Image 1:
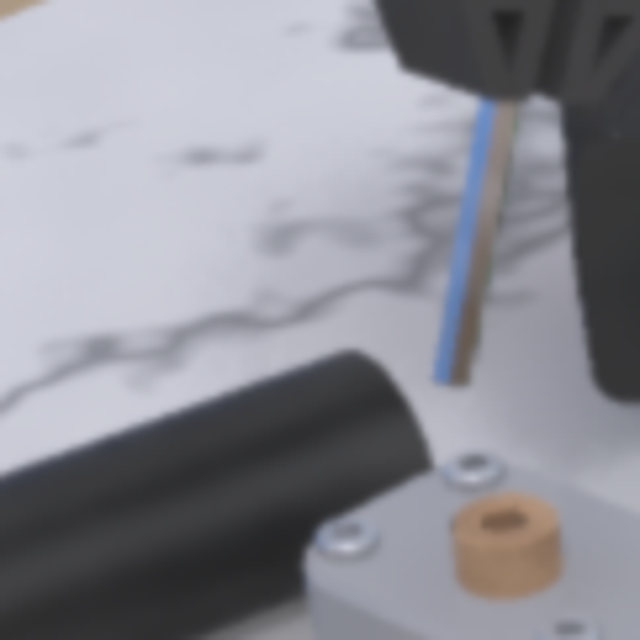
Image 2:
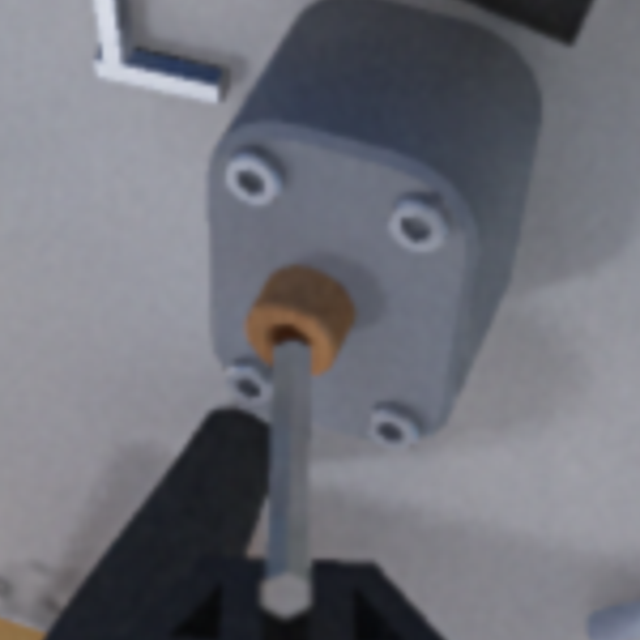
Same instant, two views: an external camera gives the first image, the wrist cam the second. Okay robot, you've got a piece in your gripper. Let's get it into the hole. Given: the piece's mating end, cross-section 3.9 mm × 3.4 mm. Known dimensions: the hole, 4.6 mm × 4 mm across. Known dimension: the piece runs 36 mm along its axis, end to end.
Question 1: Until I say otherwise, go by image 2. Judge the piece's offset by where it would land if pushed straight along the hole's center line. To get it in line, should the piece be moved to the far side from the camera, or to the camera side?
To the far side from the camera, 10 mm.
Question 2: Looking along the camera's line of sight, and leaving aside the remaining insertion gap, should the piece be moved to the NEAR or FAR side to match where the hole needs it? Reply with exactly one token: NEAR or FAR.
FAR
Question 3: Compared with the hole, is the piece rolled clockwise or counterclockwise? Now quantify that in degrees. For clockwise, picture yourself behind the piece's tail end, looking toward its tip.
Can't tell exactly from this view: probably between 14 deg clockwise and 25 deg counterclockwise. A closer look or another angle would help.
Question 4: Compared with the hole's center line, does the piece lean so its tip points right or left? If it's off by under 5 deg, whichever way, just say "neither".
left
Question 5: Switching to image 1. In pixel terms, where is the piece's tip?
[452, 383]
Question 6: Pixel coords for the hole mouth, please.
[503, 517]
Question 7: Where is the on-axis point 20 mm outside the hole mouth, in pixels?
[482, 313]
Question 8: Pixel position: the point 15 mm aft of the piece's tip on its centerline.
[480, 219]
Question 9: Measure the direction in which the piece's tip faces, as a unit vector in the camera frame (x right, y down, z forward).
[-0.19, 0.94, 0.27]
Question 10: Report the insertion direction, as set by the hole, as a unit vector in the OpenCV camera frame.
[0.05, 0.85, 0.52]
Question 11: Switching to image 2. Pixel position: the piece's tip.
[292, 353]
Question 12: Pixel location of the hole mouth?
[288, 342]
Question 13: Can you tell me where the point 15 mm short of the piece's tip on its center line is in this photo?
[289, 487]
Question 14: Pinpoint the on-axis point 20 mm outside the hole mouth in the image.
[208, 494]
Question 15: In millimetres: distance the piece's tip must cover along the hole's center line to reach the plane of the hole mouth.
9 mm
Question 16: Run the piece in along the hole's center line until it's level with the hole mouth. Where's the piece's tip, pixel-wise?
[328, 285]
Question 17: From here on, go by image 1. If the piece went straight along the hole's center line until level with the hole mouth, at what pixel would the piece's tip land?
[461, 471]
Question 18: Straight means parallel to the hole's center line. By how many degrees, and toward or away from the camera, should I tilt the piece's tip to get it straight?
14 degrees, away from the camera.
